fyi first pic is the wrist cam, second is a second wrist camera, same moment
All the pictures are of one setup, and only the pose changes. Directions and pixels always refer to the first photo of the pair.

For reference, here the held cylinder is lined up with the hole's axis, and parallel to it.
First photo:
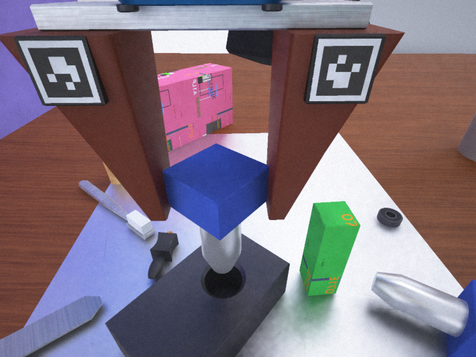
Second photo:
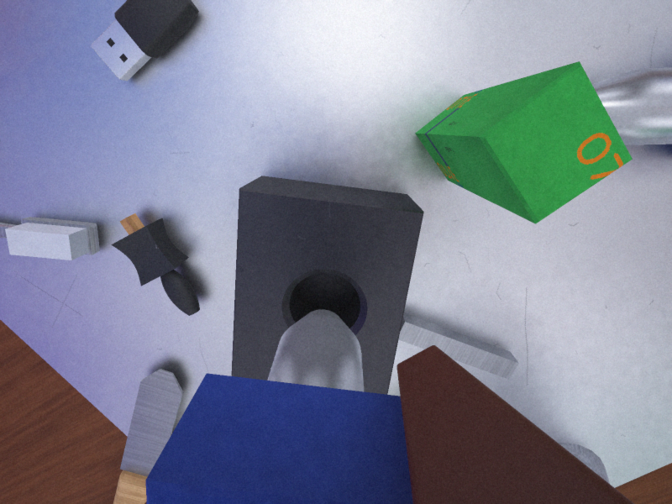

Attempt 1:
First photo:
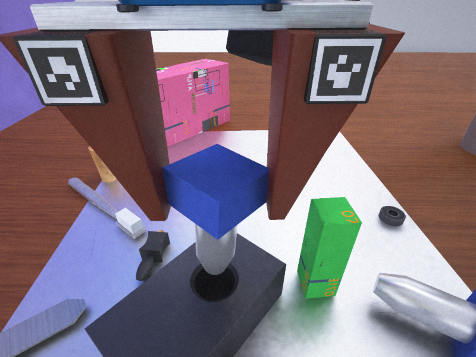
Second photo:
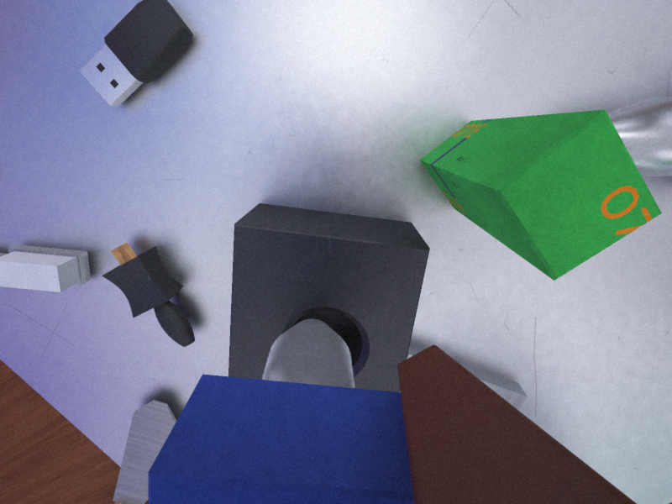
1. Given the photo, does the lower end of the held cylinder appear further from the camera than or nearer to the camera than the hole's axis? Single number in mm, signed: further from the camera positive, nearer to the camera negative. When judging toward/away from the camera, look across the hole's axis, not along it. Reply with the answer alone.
5.9

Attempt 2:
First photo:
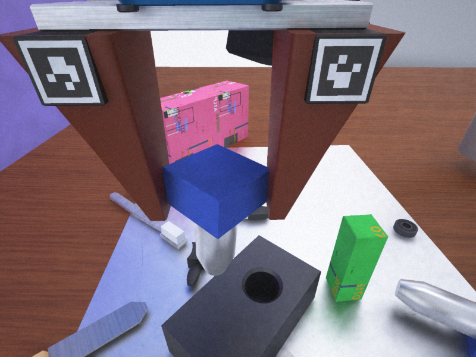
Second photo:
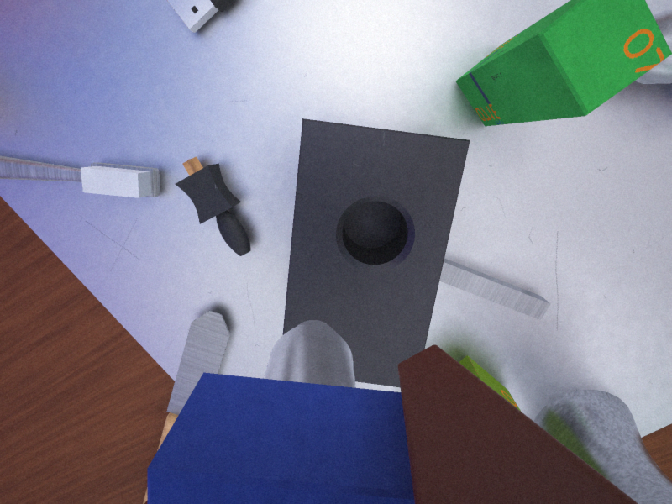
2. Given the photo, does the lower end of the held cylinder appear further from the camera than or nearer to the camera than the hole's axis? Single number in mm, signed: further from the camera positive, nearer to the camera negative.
-9.2
